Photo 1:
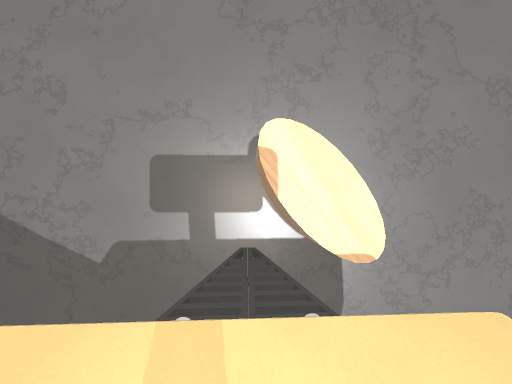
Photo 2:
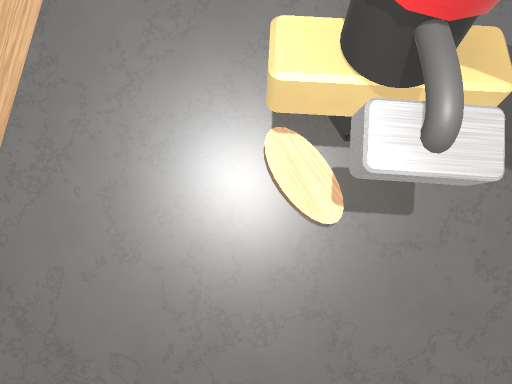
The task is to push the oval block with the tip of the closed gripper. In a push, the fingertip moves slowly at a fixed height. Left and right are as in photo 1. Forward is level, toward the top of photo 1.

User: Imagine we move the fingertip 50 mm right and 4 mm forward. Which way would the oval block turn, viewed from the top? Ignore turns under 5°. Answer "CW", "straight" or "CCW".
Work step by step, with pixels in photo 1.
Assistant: The push goes from (247, 251) to (336, 242).
In photo 1, it goes mostly right.
The center of mass is at (310, 192).
The push's line passes below the center of mass.
Pushing right, below the center of mass, turns it counterclockwise.
Answer: CCW
